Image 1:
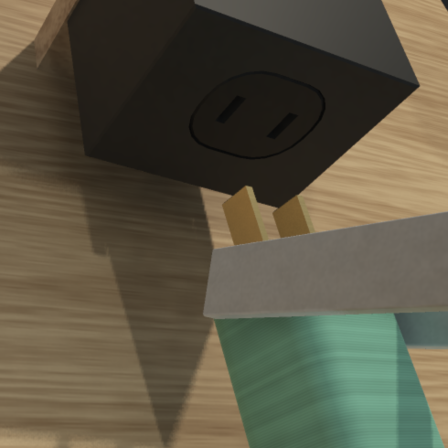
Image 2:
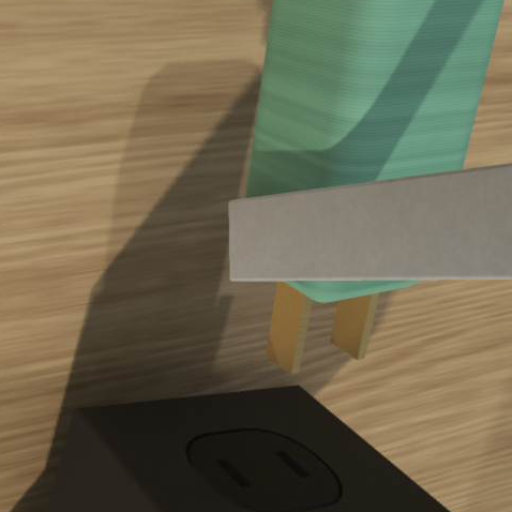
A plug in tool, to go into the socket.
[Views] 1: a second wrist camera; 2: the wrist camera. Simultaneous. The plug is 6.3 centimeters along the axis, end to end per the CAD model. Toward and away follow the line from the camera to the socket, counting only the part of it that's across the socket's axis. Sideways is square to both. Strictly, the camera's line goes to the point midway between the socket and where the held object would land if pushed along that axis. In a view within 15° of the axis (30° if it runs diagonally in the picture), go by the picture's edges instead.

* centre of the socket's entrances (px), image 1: [256, 118]
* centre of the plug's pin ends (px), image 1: [261, 198]
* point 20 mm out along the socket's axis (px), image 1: [279, 195]
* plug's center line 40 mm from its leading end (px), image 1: [328, 402]
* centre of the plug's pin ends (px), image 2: [314, 358]
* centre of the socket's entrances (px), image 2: [263, 468]
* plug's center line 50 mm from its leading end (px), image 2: [375, 41]
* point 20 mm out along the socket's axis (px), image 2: [303, 368]
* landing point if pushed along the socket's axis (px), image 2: [273, 461]
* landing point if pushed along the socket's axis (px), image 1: [239, 118]

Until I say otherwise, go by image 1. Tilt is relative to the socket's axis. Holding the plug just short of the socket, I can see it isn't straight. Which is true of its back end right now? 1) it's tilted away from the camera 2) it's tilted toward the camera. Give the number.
1

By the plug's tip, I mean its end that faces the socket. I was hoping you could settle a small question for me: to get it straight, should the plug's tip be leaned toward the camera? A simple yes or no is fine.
No

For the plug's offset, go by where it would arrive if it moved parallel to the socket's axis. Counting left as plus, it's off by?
3.0 mm

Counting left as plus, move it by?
-3.0 mm

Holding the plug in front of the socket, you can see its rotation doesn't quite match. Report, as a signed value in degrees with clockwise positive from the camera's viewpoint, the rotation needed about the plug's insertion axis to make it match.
-3 degrees

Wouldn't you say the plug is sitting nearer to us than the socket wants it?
Yes

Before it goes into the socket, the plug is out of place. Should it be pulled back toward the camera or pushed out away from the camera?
Pushed out
